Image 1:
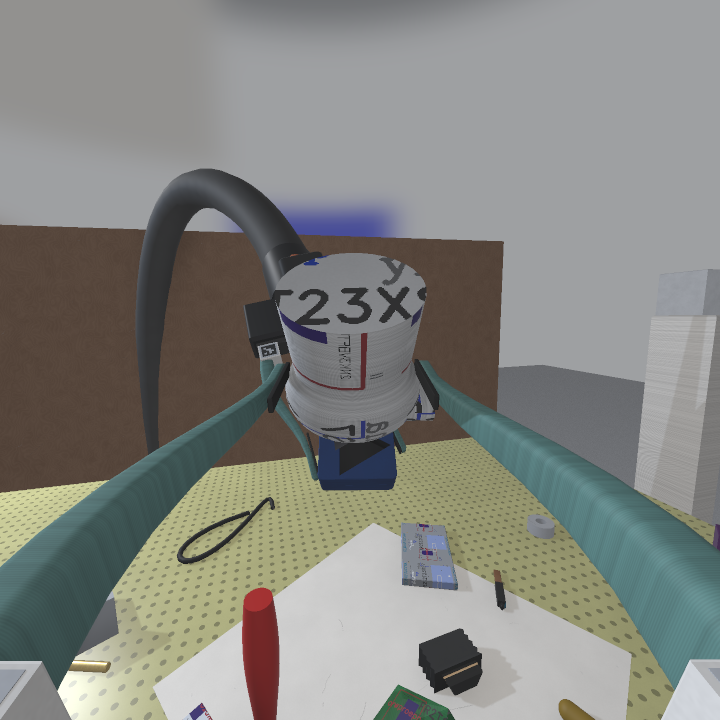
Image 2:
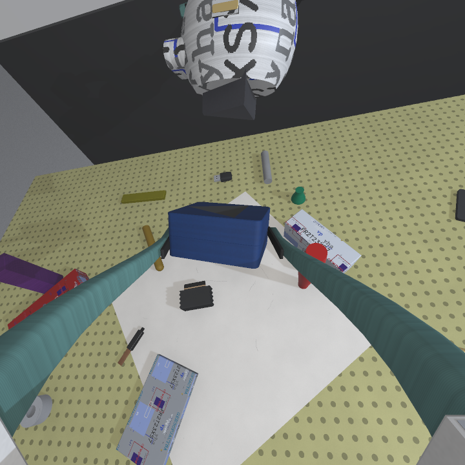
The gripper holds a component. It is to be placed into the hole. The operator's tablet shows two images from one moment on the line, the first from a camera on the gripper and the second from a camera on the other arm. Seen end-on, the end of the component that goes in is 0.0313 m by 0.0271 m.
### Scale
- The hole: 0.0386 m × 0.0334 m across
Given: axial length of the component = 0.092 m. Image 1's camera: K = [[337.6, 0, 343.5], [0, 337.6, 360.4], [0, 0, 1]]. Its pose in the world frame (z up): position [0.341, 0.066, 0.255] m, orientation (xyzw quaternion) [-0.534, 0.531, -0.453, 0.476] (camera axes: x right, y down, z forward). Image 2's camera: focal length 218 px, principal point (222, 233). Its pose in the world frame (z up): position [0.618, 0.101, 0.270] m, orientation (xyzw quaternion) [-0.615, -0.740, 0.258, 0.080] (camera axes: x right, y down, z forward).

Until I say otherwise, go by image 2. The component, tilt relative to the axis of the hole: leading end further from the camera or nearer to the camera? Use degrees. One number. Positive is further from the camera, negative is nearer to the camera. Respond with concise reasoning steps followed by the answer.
If it were straight, the component would be seen about 102° from end-on
It's seen about 104° from end-on
Its tail end leans 104 - 102 = 2° further from the camera, so its leading end points nearer to the camera
=> -2

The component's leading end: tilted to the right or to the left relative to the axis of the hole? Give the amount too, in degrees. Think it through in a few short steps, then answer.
Leading end at (233, 114)
30 mm back along its center line: (236, 48)
If it were straight, that would be at (236, 47)
The difference has a component of 0.4 px to the right
At about 2.0 px/mm, that's 0.4 / 2.0 = 0.2 mm
Its tail end leans asin(0.2 / 30) = 0° that way
=> 0°

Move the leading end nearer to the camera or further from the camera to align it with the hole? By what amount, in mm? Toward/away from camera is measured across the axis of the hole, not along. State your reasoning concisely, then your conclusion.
Image 2: leading end at (233, 114), hole at (223, 209)
Image 1: leading end at (353, 421), hole at (356, 445)
Let g be the gap along the axis, d the offset away from image 2's camera, and s the offset to the right in image 2
s ≈ 3.8 mm
In image 2 it looks 51.0 mm out along the axis: 0.98 g + 0.18 d = 51.0
In image 1 it looks 11.9 mm out along the axis: 0.38 g - 0.89 d - 0.27 s = 11.9
Solving: g = 50.7 mm, d = 7.1 mm
=> 7.1 mm nearer
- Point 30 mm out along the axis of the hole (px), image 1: (356, 425)
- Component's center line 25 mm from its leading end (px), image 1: (352, 398)
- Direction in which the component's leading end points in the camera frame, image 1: [0.03, 0.57, 0.82]
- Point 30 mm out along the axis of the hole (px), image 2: (225, 153)
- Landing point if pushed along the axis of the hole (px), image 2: (230, 207)
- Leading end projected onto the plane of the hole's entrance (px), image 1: (354, 457)

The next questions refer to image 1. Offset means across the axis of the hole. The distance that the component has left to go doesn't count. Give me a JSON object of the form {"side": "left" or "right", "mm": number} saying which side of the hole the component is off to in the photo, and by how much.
{"side": "left", "mm": 1.7}

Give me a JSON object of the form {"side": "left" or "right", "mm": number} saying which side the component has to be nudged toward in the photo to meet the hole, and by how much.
{"side": "right", "mm": 1.7}

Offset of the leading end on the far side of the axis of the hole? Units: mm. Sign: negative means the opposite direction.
-7.9
